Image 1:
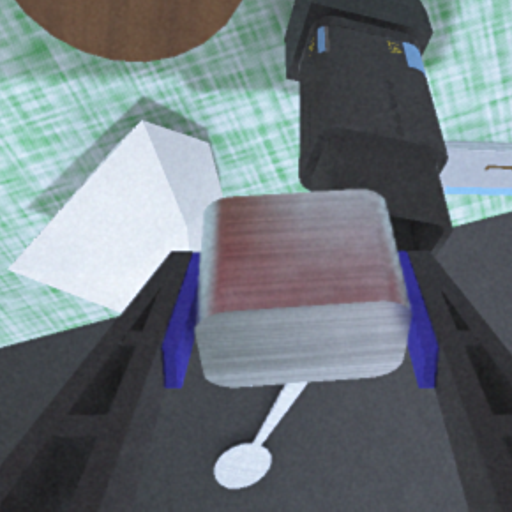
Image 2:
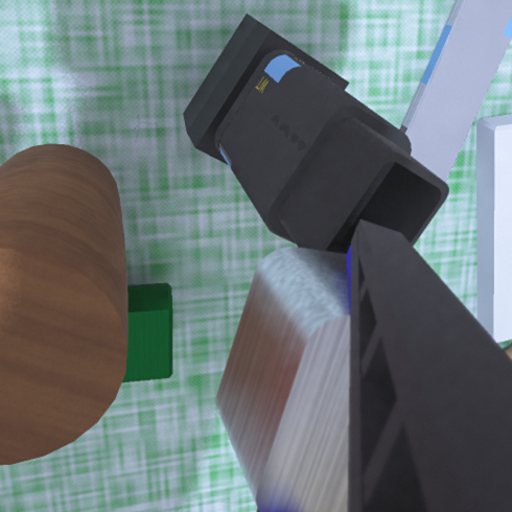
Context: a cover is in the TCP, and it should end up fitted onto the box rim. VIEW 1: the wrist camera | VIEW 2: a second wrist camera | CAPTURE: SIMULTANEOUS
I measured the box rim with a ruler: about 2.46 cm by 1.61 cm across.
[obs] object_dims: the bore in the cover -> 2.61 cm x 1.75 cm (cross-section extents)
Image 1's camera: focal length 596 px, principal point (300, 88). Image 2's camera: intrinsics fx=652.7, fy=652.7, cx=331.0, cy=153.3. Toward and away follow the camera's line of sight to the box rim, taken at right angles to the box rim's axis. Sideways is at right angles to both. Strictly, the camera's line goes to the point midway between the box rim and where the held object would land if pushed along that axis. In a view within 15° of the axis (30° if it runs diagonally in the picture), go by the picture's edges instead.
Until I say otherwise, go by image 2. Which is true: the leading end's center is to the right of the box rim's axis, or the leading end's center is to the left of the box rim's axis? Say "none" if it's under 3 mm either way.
left
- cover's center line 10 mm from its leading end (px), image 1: (299, 286)
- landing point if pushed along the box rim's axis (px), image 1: (295, 191)
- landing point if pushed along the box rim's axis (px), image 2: (280, 303)
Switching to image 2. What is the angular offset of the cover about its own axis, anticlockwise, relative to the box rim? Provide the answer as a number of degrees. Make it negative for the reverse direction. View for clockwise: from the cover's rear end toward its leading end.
+16
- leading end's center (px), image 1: (295, 233)
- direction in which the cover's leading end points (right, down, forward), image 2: [-0.41, -0.30, 0.86]
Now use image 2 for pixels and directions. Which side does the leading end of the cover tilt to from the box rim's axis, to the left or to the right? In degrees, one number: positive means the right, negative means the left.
-4
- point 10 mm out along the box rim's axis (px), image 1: (387, 284)
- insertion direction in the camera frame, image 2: [-0.37, -0.36, 0.86]
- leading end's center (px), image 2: (298, 337)
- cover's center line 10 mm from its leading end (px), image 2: (324, 375)
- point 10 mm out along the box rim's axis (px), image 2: (409, 256)
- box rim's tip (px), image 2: (382, 227)
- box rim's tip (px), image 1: (381, 239)
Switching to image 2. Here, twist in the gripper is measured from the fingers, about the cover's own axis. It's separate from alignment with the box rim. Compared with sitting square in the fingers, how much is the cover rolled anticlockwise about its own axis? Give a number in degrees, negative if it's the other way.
0
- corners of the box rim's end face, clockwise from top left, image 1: (334, 201), (457, 224), (424, 273), (309, 253)
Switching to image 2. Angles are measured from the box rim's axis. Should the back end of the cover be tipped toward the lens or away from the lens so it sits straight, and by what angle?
Away from the lens, 2°
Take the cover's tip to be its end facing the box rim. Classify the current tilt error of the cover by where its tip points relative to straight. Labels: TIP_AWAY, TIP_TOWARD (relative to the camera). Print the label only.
TIP_AWAY
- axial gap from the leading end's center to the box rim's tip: 9 mm
